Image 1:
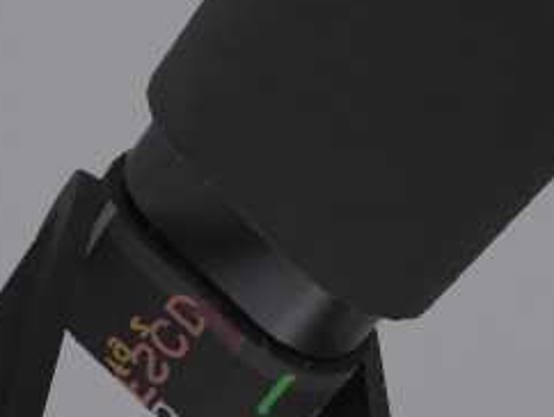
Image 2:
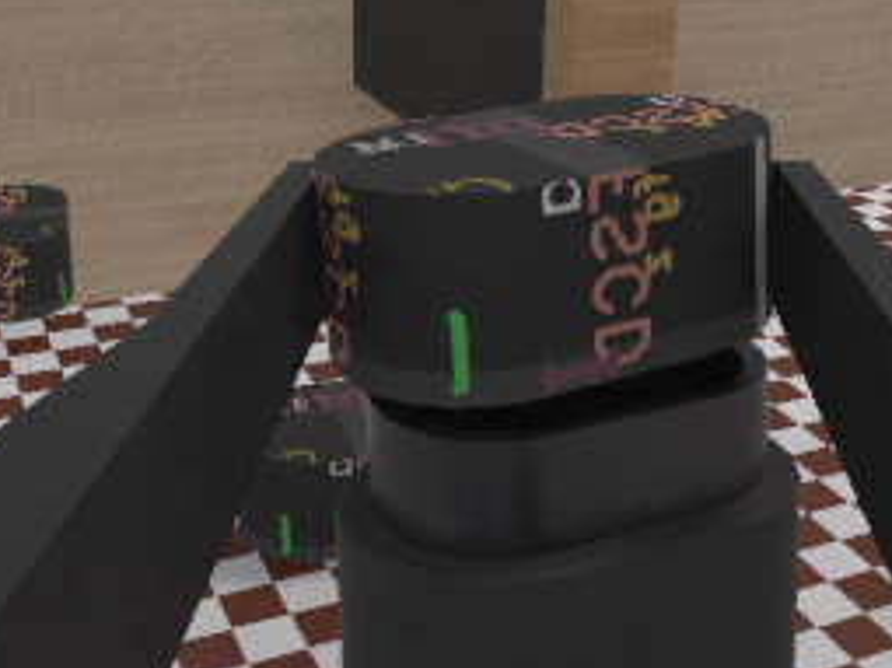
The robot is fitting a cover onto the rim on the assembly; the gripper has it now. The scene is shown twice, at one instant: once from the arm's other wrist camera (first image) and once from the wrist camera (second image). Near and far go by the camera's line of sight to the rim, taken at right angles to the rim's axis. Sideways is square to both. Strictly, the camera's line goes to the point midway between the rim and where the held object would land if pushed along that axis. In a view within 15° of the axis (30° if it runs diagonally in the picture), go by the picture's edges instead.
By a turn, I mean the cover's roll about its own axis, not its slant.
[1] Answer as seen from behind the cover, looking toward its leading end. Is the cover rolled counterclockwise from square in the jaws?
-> yes
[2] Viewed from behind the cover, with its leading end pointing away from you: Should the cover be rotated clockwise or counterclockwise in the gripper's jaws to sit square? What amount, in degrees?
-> clockwise, 29 degrees
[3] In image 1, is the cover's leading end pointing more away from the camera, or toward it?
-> toward
